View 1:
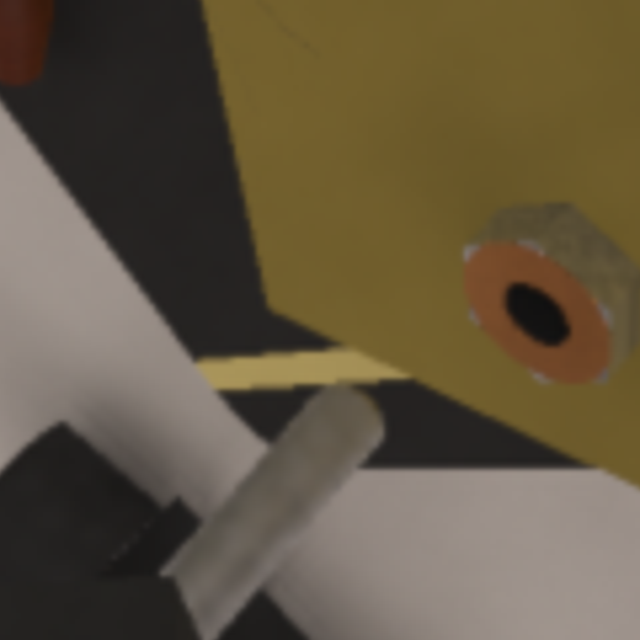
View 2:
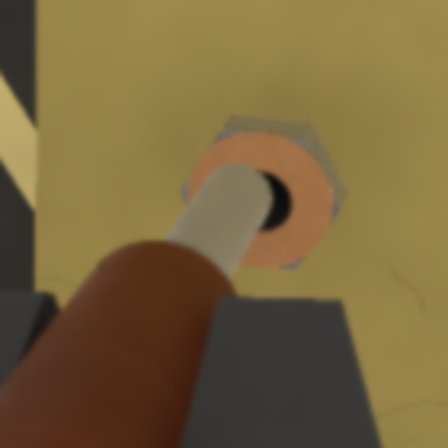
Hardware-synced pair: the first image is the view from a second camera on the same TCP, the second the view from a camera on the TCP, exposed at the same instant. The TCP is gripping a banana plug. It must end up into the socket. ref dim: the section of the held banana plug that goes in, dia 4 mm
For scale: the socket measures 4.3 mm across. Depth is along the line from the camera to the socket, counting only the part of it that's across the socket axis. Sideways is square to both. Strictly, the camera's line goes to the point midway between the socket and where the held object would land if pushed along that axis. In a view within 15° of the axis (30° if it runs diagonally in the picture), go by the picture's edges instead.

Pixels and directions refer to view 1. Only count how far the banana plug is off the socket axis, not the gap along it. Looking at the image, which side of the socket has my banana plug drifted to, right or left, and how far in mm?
Left, 3.8 mm
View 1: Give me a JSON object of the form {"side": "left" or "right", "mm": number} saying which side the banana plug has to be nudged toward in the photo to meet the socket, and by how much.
{"side": "right", "mm": 3.8}
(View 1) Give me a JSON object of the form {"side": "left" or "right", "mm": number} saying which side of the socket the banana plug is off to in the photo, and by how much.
{"side": "left", "mm": 3.8}
